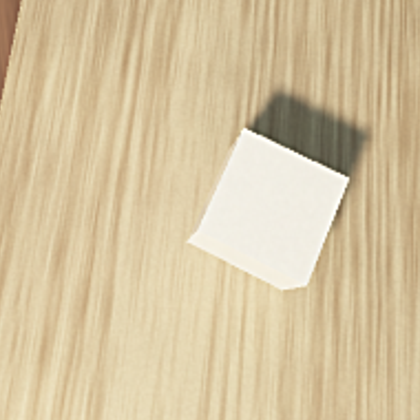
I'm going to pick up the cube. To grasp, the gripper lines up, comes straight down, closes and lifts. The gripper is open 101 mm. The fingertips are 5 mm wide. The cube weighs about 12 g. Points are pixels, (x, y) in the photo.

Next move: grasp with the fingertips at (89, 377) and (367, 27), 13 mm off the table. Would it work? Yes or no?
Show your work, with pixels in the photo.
Way in: clear.
The fingers overlap it by 11 mm from their tips.
Width at the pads: 25 mm
Once gripped, the pads press on it about 5° from head-on.
Weight: about 12 g
Center of mass: (263, 211), 8 mm horizontally from the middle of where it's gripped
The pads can hold that.
Answer: Yes
